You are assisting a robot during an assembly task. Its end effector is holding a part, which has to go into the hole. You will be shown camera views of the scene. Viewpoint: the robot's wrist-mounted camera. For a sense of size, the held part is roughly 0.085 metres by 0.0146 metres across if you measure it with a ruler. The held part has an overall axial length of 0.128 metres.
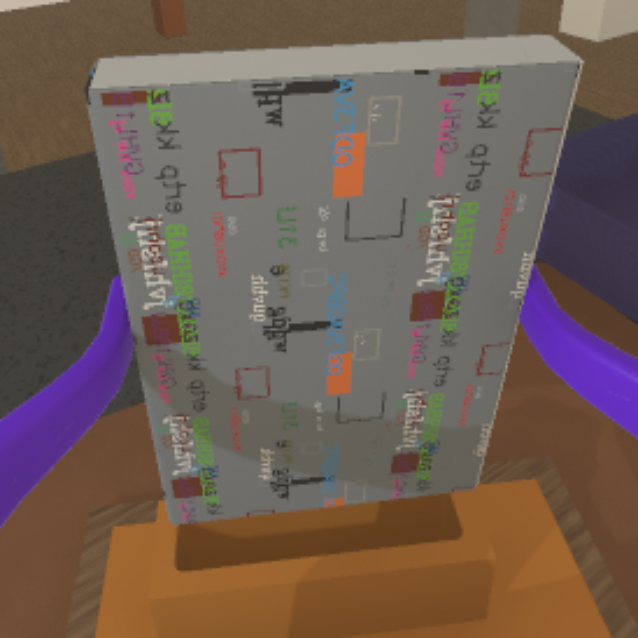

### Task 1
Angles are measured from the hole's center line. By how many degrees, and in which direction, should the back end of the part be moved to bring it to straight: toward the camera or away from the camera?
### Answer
4°, away from the camera
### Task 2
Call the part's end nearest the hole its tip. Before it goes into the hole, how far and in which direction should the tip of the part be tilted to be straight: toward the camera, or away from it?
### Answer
4° toward the camera
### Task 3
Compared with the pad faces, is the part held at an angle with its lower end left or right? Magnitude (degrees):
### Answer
0 degrees
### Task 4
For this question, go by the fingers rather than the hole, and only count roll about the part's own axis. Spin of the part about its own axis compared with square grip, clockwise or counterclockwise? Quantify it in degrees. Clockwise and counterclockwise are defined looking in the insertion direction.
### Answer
counterclockwise, 3 degrees
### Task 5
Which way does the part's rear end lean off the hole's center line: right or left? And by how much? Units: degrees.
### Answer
right, 2 degrees
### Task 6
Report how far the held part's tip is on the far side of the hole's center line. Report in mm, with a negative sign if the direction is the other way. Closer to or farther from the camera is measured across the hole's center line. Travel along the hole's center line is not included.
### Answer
-4.1
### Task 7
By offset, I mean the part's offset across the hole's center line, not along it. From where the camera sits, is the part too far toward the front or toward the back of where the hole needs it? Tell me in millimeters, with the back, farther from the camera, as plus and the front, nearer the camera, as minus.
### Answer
-4.1 mm
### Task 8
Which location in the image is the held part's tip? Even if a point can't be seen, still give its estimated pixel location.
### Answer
[322, 482]
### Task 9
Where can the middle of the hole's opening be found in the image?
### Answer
[318, 527]
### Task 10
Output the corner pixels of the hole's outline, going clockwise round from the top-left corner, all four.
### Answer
[178, 519], [448, 488], [464, 537], [174, 571]
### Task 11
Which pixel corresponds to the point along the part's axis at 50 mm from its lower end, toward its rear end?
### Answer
[326, 360]
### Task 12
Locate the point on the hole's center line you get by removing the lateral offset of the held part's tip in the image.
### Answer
[315, 469]
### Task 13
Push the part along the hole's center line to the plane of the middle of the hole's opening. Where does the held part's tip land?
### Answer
[325, 541]
